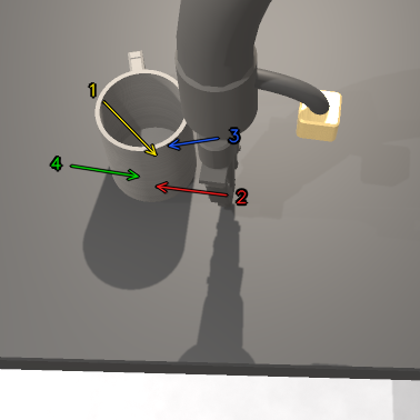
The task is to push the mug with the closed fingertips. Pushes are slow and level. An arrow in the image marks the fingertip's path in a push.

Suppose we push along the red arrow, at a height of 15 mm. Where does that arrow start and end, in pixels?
From [226, 195] to [157, 186]

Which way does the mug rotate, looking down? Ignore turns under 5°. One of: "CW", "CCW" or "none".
CW
